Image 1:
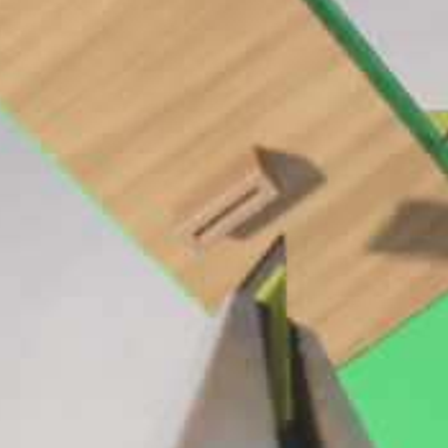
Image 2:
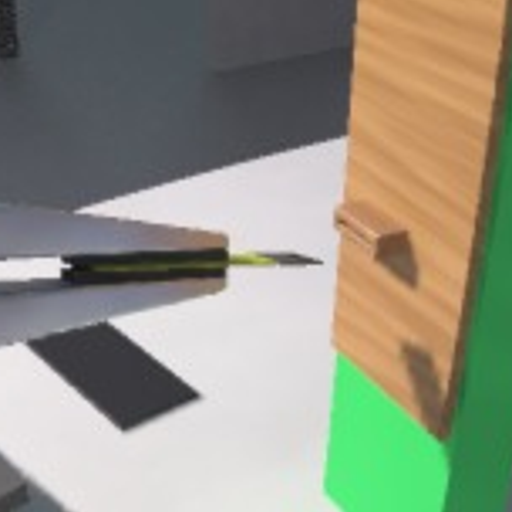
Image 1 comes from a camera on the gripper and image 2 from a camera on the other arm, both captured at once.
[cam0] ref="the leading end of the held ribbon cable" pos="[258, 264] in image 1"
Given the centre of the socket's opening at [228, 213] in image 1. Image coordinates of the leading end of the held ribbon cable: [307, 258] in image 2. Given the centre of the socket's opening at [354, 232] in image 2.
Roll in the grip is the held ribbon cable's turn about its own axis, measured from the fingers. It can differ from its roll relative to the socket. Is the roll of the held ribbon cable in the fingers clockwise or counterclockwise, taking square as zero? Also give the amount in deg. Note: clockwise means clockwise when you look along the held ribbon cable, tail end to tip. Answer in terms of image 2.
clockwise, 3.8 degrees
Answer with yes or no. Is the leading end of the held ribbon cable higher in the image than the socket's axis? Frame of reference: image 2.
no
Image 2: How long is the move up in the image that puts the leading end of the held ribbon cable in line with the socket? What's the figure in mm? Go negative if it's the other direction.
+2.8
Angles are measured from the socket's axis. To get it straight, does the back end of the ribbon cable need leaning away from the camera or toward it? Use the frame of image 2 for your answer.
Away from the camera
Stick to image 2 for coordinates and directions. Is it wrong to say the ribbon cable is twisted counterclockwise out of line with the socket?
No
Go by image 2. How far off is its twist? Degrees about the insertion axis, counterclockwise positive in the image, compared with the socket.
+15.6
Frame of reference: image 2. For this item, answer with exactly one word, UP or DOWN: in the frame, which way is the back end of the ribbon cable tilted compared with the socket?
UP
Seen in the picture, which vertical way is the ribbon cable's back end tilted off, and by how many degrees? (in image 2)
Up, 10.7°
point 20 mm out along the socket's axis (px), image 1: [245, 294]
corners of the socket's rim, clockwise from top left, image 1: [194, 234], [257, 187], [263, 192], [199, 239]
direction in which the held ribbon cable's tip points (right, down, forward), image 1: [-0.01, -0.25, 0.97]
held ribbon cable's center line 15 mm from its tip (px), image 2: [243, 259]
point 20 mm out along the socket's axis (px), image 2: [268, 253]
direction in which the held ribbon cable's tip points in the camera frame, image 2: [0.85, -0.15, 0.50]
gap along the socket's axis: 12.0 mm
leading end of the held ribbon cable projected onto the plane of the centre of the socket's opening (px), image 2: [357, 245]
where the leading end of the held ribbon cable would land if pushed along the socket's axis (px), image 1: [247, 218]
